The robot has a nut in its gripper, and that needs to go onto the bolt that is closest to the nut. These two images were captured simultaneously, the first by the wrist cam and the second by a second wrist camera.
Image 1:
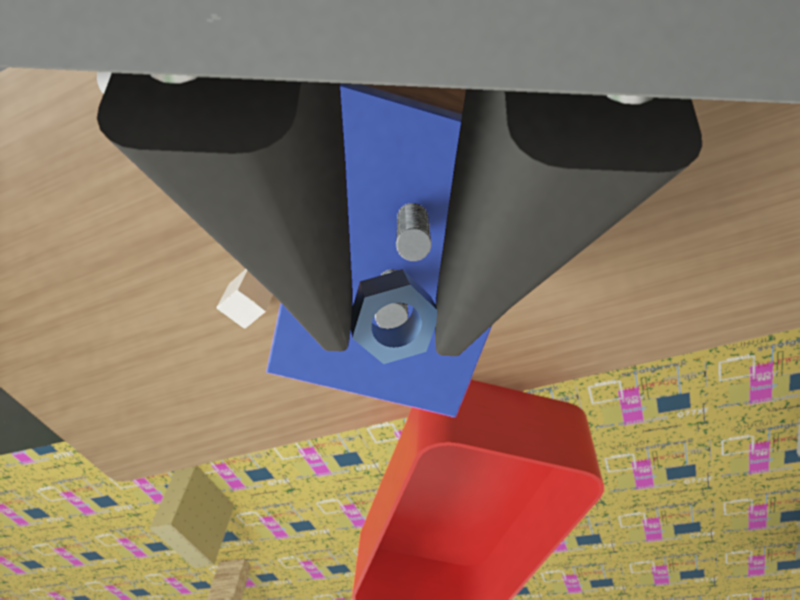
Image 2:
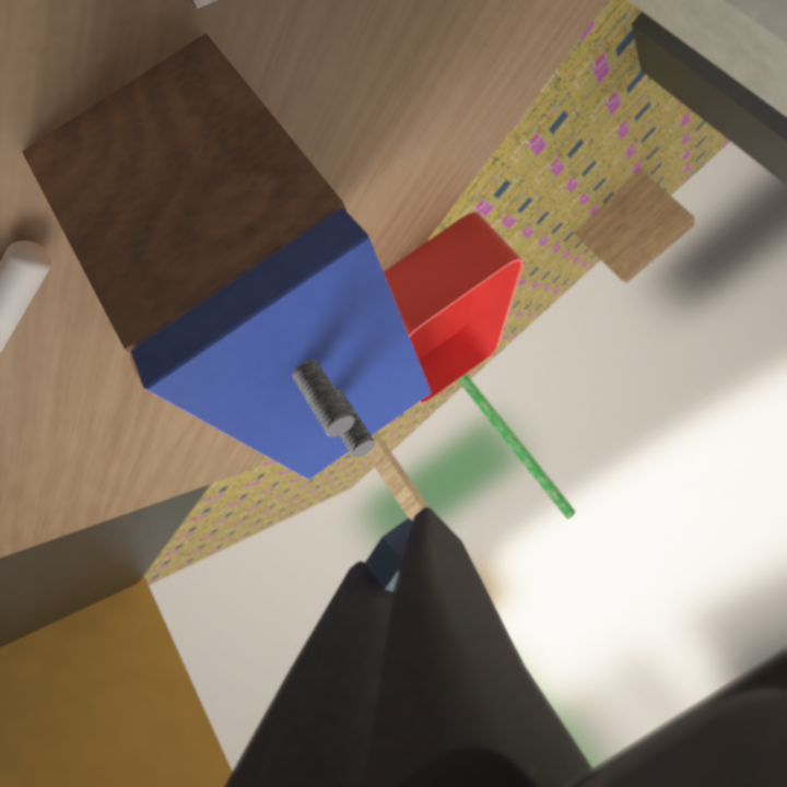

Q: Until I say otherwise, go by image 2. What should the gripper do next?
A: Tilt the nut's back end 10 degrees to the left and 4 degrees further from the camera, pivoting on its leading end. Move the nut 4.8 mm to the right and 3.2 mm nearer to the camera. Then push it straight on.
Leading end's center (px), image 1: [389, 307]
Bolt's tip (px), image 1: [413, 245]
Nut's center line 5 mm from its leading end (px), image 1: [393, 317]
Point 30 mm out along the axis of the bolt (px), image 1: [415, 291]
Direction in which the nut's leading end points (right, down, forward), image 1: [-0.18, -0.43, 0.89]
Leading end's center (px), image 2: [391, 542]
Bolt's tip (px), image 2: [340, 426]
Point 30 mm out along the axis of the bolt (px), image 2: [392, 509]
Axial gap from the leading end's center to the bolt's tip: 36.2 mm
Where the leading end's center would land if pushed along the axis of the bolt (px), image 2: [329, 439]
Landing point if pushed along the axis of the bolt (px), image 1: [393, 248]
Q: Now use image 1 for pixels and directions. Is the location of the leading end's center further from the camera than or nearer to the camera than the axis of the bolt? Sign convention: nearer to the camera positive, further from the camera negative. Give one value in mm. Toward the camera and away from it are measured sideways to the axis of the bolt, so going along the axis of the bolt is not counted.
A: -1.1
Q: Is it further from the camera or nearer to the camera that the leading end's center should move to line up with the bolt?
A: Nearer
